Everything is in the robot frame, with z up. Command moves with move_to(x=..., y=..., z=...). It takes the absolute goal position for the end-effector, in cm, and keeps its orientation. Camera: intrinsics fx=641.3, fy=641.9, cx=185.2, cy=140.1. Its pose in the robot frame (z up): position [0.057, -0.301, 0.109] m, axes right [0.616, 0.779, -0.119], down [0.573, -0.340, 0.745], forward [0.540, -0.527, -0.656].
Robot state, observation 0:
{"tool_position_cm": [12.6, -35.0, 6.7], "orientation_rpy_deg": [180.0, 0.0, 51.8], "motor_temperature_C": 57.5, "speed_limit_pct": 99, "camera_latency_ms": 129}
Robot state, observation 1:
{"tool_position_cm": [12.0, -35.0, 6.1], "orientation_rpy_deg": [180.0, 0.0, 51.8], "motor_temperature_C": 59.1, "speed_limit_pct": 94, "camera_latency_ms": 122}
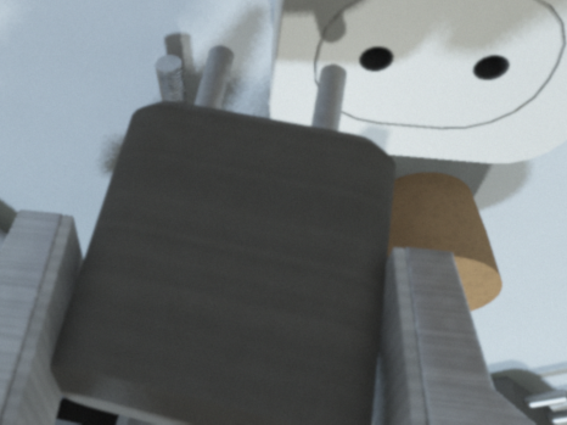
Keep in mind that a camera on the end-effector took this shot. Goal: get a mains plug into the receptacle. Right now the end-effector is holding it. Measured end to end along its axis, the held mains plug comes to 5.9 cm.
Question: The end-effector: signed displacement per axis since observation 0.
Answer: [-0.6, 0.0, -0.6]

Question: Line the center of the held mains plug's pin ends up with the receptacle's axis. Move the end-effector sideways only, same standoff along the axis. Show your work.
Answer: Now at [12.0, -35.0, 6.1]
Move by [1.7, 2.0, 0.0]
x: 12.0 + 1.7 = 13.7
y: -35.0 + 2.0 = -33.0
z: 6.1 + 0.0 = 6.1
So: move_to(x=13.7, y=-33.0, z=6.1)

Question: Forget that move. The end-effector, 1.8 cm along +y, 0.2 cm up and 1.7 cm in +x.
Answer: move_to(x=13.7, y=-33.2, z=6.3)
